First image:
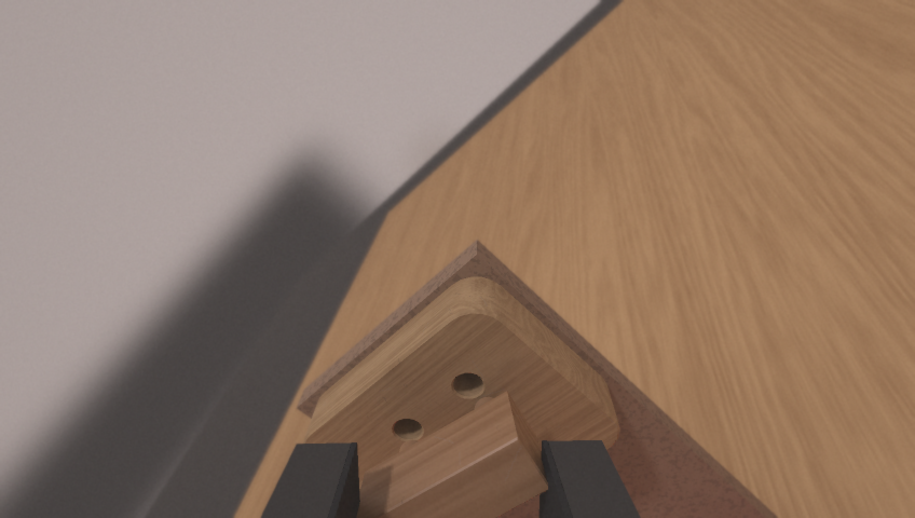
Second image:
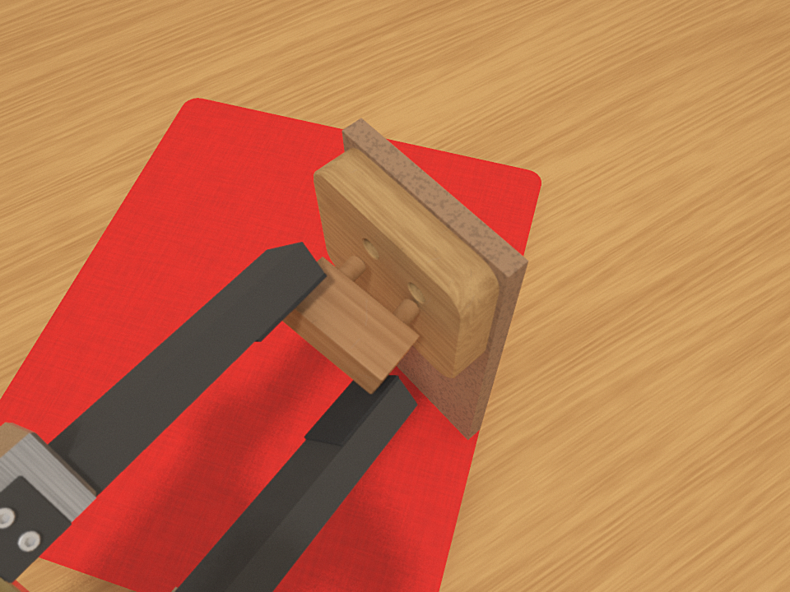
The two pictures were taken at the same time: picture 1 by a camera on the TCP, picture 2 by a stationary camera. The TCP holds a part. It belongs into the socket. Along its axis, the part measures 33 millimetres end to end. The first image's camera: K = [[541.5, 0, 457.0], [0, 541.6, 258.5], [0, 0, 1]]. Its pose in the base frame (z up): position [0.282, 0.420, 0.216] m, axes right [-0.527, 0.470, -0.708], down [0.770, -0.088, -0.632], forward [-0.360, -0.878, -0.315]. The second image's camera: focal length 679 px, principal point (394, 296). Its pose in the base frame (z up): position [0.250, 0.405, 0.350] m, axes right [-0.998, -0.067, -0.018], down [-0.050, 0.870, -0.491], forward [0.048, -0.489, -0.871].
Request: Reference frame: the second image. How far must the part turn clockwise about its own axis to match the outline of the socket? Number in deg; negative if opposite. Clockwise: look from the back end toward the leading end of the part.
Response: -13
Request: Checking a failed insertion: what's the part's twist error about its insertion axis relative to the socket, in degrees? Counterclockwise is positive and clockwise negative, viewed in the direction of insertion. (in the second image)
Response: -13°
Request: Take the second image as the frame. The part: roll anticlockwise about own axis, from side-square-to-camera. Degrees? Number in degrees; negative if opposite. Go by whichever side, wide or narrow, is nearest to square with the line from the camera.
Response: +8
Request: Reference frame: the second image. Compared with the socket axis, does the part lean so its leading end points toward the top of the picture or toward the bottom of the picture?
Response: Up
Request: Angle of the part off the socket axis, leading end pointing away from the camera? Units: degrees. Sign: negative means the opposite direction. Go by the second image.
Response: +14
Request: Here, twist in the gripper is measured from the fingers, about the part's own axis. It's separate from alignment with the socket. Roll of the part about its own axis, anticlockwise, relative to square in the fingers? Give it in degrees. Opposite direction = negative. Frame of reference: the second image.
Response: +32
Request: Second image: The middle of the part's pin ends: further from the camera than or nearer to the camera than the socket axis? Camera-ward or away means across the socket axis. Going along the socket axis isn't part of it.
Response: Further
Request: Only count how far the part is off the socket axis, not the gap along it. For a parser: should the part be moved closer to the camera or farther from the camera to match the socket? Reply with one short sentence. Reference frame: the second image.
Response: It should be moved closer to the camera.
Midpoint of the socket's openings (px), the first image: (437, 408)
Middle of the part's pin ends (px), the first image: (449, 429)
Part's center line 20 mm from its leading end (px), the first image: (450, 473)
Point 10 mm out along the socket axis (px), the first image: (434, 436)
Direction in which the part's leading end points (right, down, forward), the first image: [-0.02, -0.22, 0.97]
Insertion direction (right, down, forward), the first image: [0.04, -0.48, 0.88]
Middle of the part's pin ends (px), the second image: (385, 284)
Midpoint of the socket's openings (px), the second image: (393, 270)
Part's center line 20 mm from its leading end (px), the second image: (351, 320)
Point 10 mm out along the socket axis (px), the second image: (371, 287)
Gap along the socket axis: 3.7 mm
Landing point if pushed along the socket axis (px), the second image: (393, 278)
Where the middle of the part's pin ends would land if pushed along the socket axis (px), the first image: (450, 419)
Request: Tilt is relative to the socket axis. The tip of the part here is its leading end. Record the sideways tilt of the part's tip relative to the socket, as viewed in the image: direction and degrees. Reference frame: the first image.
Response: Left, 2°
